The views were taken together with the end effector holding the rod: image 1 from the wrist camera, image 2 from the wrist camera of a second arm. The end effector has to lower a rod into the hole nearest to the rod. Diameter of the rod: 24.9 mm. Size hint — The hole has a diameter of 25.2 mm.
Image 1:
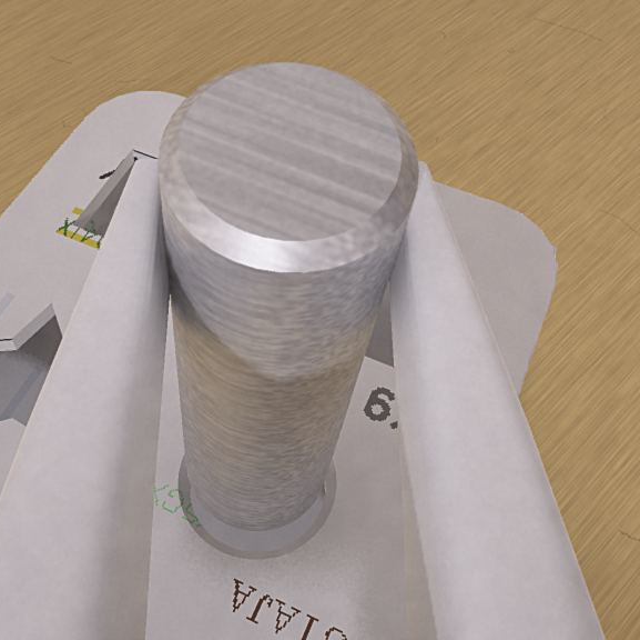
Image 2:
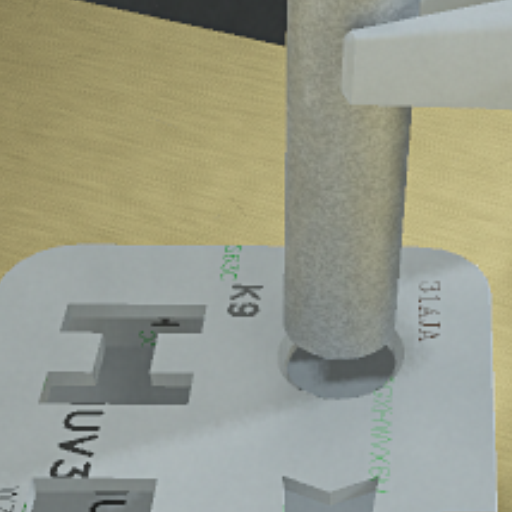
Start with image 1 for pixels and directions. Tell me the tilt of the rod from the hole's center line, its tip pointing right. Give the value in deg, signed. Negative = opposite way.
-2.5
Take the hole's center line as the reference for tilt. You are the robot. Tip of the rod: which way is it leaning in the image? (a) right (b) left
b
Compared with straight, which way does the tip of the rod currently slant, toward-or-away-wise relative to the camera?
Away from the camera
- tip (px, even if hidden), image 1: [256, 461]
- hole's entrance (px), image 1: [257, 479]
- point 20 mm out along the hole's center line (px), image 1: [256, 429]
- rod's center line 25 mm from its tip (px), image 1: [262, 409]
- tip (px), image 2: [339, 330]
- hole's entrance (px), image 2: [340, 353]
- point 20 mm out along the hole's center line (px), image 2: [336, 288]
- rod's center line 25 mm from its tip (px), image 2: [343, 238]
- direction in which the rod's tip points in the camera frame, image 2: [-0.09, 0.76, 0.64]
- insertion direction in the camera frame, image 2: [-0.01, 0.70, 0.71]
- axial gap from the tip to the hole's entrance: 7.4 mm
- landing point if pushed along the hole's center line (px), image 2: [340, 353]
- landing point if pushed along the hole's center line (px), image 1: [257, 479]
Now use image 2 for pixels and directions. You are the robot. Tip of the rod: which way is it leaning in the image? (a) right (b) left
b
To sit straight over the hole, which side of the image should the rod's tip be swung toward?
Right
